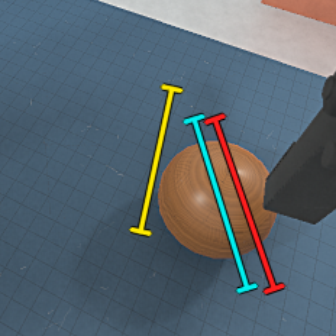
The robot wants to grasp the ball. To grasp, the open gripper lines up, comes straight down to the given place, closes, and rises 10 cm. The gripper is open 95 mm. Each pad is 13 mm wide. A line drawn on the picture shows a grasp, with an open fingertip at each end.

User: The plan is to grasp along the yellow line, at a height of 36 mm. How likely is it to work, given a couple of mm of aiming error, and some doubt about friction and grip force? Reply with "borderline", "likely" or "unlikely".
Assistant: unlikely
